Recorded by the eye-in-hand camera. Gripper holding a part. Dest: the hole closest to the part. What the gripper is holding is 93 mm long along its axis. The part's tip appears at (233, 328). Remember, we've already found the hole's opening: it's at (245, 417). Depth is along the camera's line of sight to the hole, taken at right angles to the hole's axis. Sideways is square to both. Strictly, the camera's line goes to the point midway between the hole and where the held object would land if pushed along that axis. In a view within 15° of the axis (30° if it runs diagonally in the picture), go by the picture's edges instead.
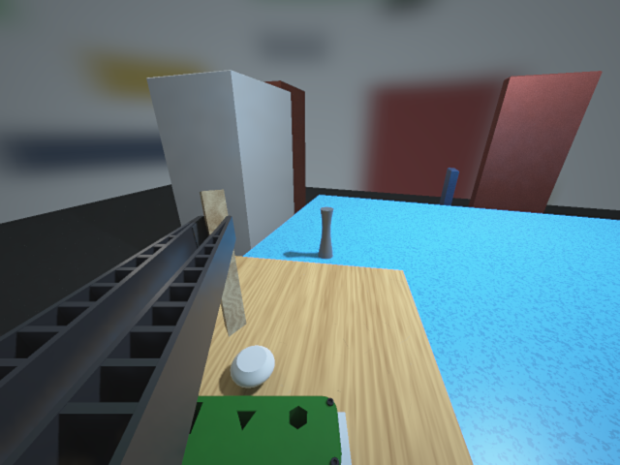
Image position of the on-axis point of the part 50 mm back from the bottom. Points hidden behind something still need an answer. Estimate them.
(220, 258)
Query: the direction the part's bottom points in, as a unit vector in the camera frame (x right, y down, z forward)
[0.10, 0.98, 0.19]
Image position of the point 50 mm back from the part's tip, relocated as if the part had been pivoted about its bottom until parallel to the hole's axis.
(222, 265)
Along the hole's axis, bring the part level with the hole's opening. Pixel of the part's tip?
(247, 407)
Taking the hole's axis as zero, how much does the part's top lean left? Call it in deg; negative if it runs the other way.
0
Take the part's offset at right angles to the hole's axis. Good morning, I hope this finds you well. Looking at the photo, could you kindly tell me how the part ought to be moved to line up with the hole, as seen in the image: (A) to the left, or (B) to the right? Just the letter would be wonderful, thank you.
A
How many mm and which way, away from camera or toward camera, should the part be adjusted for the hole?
7 mm toward the camera.
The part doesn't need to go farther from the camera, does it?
No, it doesn't.
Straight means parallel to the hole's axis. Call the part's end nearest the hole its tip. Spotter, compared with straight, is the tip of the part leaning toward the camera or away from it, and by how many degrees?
Toward the camera, 13°
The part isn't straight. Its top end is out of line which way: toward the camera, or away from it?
away
